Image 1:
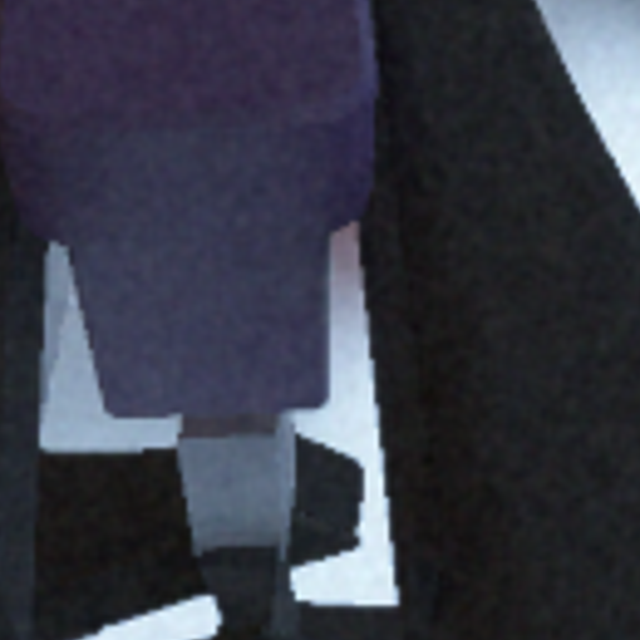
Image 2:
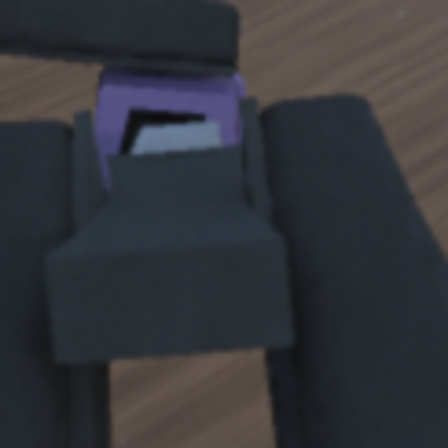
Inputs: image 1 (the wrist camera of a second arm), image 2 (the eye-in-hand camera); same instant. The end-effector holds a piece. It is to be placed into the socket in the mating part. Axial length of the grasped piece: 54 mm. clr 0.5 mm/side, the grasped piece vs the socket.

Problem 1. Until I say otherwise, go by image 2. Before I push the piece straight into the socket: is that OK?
Not yet. Turn the piece 10° clockwise, as seen from its tail end. Move the piece 2 mm left and 1 mm down in the image. Then slide it straight in.
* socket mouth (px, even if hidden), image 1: (212, 294)
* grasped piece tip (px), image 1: (235, 382)
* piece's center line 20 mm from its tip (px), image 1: (248, 516)
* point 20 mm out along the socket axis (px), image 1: (230, 461)
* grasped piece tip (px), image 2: (182, 155)
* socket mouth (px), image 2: (164, 143)
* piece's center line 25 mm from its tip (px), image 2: (178, 200)
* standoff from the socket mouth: 13 mm
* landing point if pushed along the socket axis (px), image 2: (184, 138)
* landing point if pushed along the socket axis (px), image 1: (224, 261)
